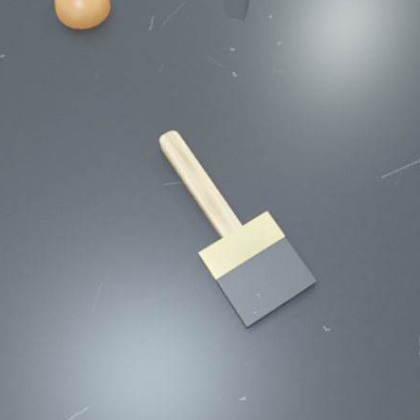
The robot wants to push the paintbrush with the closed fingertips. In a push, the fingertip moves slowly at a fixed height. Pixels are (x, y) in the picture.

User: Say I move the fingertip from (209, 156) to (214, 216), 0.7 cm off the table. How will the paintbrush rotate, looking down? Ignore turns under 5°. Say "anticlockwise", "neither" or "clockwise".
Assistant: anticlockwise
